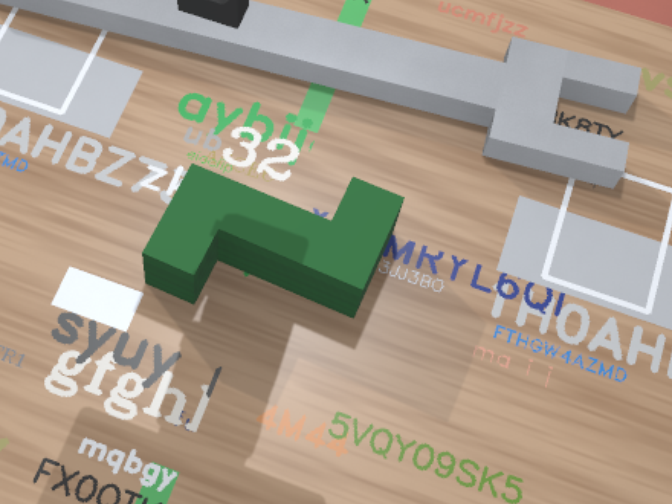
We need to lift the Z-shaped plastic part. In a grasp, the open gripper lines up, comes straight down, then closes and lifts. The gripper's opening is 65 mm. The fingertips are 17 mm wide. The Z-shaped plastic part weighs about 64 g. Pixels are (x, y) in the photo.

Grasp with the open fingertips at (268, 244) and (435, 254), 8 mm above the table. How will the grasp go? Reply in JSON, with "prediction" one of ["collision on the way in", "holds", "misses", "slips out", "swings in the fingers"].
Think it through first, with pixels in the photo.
Way in: a finger hits the Z-shaped plastic part at (268, 241).
Answer: {"prediction": "collision on the way in"}
